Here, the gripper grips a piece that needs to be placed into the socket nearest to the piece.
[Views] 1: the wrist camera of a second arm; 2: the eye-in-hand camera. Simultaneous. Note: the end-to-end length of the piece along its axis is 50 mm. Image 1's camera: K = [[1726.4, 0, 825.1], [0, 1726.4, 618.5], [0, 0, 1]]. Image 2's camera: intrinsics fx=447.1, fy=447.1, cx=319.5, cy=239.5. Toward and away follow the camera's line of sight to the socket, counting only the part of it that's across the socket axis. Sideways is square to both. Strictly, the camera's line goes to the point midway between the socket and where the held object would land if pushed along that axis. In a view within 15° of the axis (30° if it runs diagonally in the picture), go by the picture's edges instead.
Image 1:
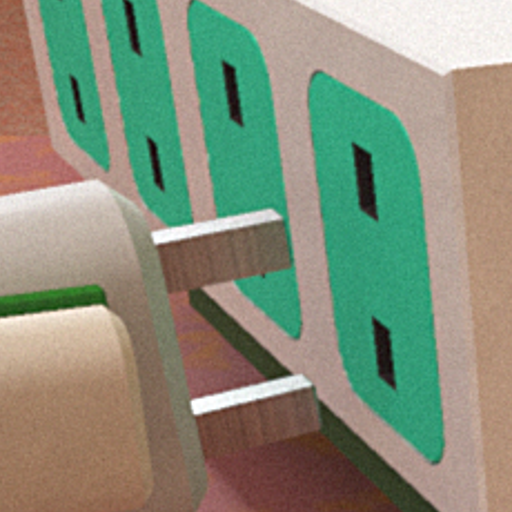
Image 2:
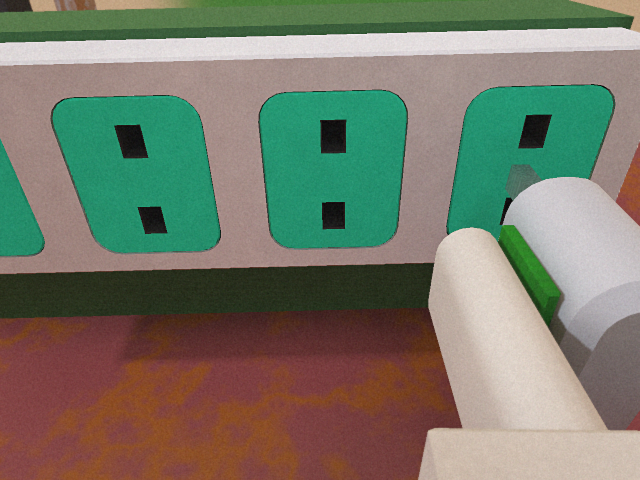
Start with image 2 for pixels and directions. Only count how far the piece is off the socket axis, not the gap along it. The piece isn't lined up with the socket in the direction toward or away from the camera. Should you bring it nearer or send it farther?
Nearer
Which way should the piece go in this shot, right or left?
It should go right.
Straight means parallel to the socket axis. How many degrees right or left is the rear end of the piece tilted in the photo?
2.3° left.
